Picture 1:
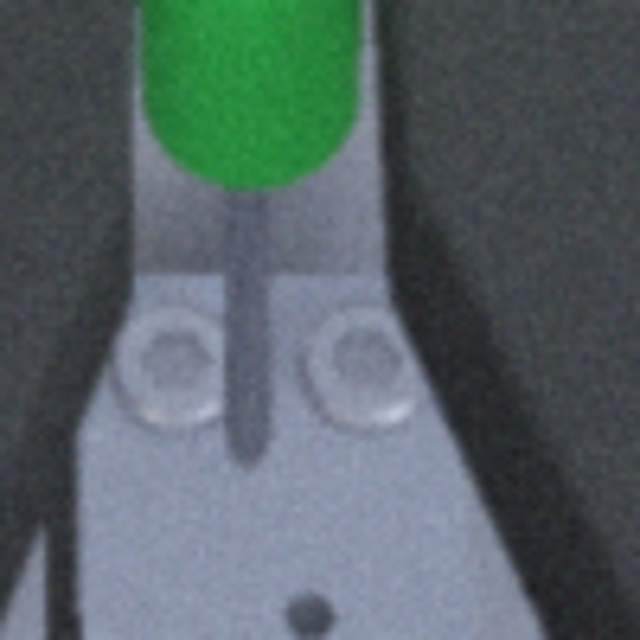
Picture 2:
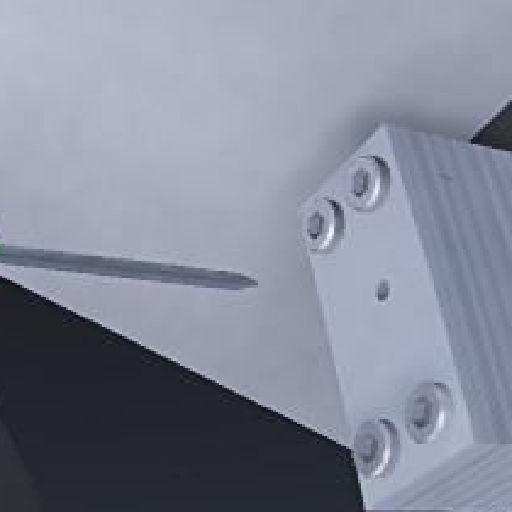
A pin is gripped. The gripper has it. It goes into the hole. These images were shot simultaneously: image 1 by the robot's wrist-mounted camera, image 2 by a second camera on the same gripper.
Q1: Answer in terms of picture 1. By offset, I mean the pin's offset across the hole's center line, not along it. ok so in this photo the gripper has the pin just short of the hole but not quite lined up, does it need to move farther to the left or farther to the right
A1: farther to the right

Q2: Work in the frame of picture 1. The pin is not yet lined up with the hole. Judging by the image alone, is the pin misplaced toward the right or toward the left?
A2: Toward the left

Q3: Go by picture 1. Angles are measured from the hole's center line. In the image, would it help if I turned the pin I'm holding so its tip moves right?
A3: No

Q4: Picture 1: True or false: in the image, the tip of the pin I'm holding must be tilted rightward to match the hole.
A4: False

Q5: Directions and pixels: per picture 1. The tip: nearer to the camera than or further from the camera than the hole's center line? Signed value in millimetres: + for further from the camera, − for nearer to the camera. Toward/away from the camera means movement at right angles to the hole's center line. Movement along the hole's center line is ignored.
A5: +1

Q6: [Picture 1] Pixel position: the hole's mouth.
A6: (309, 617)

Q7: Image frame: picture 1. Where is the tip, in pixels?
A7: (247, 469)

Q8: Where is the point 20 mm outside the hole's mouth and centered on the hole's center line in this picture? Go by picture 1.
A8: (330, 448)

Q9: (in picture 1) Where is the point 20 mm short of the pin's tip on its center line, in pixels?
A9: (249, 271)

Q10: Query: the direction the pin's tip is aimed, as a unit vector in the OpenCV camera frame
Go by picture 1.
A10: [0.05, 0.58, 0.81]

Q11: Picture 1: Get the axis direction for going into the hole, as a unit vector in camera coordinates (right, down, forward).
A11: [0.02, 0.58, 0.81]

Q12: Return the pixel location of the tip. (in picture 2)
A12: (259, 284)

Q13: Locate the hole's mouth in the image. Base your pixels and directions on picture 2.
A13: (382, 290)

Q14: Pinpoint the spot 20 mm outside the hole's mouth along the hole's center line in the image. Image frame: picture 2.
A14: (244, 271)

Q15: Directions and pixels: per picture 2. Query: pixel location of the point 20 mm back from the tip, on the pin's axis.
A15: (101, 265)

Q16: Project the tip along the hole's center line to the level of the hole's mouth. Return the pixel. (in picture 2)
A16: (363, 297)

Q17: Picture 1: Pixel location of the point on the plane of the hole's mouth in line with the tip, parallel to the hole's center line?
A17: (237, 597)
